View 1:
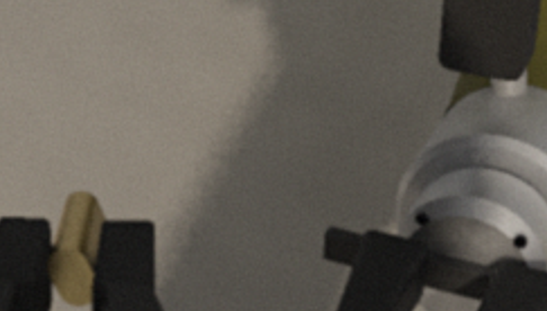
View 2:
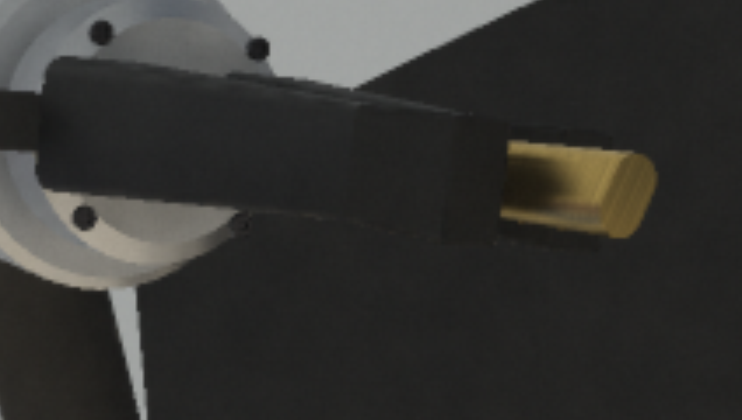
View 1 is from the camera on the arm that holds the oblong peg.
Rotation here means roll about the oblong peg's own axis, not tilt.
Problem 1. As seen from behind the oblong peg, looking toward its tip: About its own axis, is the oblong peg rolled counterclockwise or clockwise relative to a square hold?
Counterclockwise
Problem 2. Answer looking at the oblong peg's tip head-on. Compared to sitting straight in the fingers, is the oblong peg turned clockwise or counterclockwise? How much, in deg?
Clockwise, 23 deg
